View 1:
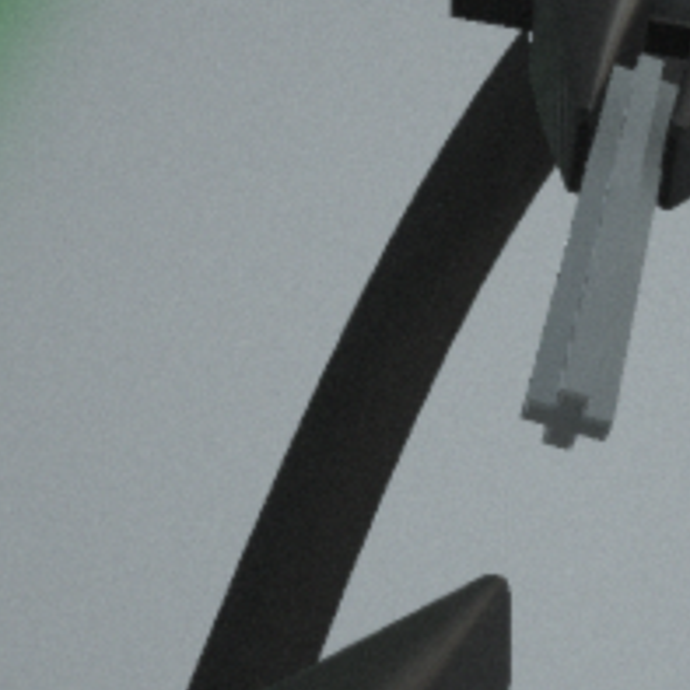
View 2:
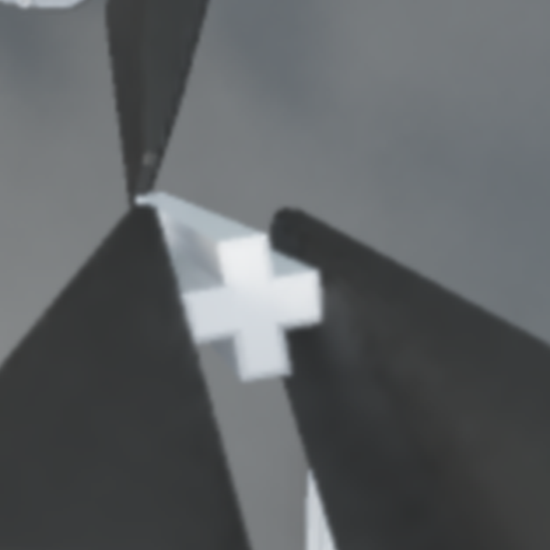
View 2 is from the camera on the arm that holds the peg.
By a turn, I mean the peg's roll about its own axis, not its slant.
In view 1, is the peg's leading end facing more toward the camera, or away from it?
toward
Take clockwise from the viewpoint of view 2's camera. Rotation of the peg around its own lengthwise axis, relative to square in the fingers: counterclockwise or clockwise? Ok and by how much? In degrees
counterclockwise, 11°
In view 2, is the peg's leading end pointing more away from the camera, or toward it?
away
